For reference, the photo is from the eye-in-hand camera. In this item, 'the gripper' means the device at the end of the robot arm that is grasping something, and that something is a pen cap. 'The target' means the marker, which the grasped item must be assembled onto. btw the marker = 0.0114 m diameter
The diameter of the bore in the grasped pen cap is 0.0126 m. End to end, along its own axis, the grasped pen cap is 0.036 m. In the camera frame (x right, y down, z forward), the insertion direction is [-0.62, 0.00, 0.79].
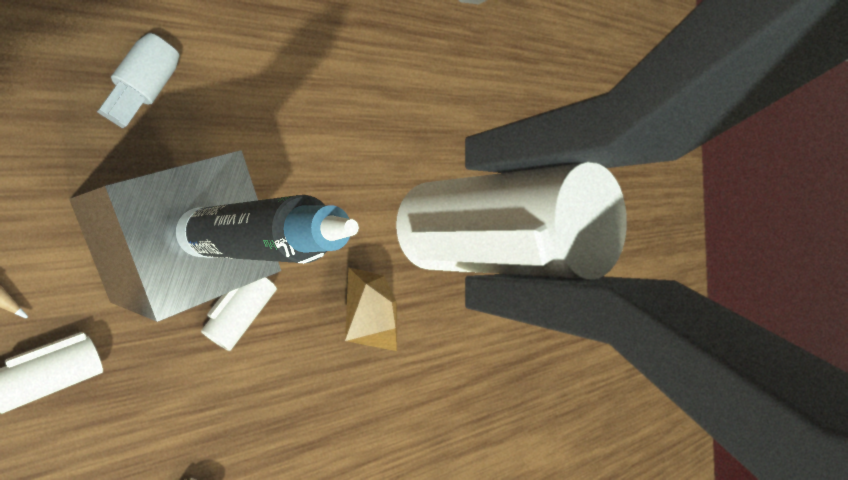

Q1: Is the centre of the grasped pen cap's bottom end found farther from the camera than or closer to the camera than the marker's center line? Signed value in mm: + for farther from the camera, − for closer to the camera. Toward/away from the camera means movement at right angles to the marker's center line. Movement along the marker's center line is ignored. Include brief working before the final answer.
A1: Leading end at [431, 225], marker at [351, 227]
Gap along the axis ≈ 23.3 mm
Pushed straight on, it lands at [363, 227]
Its miss has a component of 12.1 px farther from the camera
Scale that way ≈ 3.97 px/mm
Offset = 12.1 / 3.97 = 3.0 mm
Answer: 3.0

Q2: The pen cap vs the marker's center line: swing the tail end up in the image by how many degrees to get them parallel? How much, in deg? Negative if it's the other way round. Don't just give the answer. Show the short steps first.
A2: Leading end at [431, 225]
30 mm back along its center line: [559, 222]
If it were straight, that would be at [559, 222]
The difference has a component of 0.0 px down in the image
At about 6.83 px/mm, that's 0.0 / 6.83 = 0.0 mm
Its tail end leans asin(0.0 / 30) = 0° that way
Answer: 0

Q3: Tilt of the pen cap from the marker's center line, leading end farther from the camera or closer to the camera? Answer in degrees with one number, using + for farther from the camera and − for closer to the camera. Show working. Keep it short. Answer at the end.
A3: If it were straight, the pen cap would be seen about 39° from end-on
It's seen about 39° from end-on
Its tail end leans 39 - 39 = 0°
Answer: 0

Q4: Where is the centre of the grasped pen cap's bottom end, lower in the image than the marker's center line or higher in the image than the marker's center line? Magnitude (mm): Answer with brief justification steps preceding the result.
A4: Leading end at [431, 225], marker at [351, 227]
Gap along the axis ≈ 23.3 mm
Pushed straight on, it lands at [363, 227]
Its miss has a component of 0.8 px down in the image
Scale that way ≈ 4.65 px/mm
Offset = 0.8 / 4.65 = 0.2 mm
Answer: Lower, 0.2 mm
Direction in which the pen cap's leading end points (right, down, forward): [-0.62, 0.00, 0.79]
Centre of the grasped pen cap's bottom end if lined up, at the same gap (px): [417, 225]
